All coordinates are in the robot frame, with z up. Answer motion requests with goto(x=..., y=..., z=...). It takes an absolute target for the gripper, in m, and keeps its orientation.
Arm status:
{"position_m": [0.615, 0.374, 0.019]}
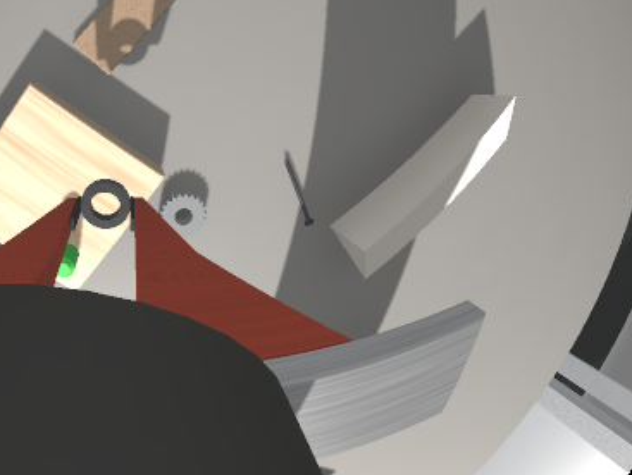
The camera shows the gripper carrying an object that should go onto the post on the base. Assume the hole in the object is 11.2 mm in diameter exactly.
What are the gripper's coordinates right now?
[0.615, 0.374, 0.019]
